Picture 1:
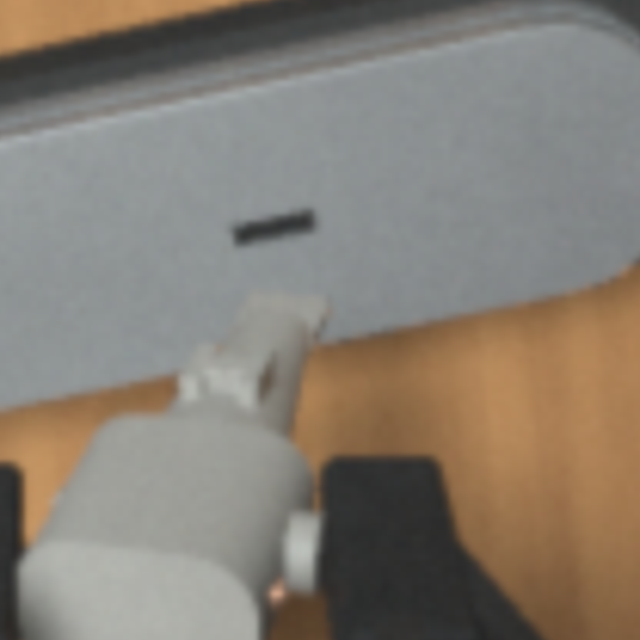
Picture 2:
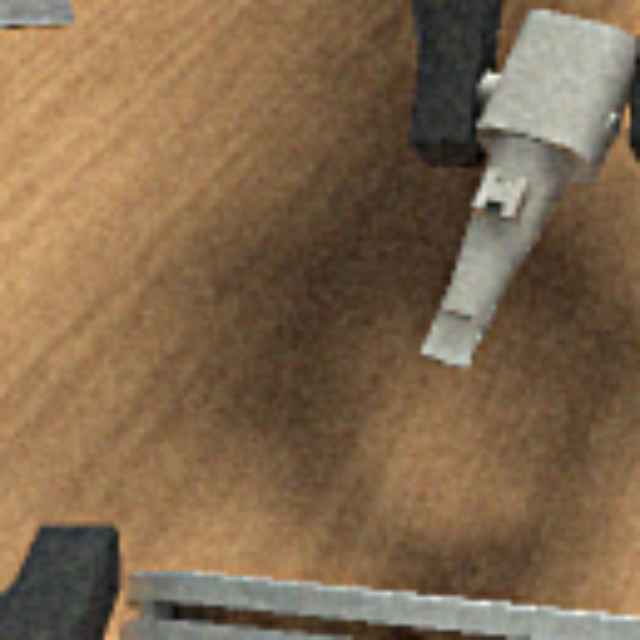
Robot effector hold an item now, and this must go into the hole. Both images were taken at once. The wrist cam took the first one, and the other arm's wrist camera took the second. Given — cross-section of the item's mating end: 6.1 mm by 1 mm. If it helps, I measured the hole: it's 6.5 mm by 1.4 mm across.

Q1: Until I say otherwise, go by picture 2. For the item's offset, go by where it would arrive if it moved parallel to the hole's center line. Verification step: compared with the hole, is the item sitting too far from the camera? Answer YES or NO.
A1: NO
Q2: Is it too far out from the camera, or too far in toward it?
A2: Too far in toward the camera, 5.0 mm.
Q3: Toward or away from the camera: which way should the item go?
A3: Away from the camera
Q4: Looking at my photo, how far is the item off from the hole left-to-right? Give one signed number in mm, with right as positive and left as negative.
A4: -1.4 mm
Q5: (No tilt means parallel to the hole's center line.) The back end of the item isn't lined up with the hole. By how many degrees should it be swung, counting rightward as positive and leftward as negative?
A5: -16°
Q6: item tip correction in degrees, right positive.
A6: 16
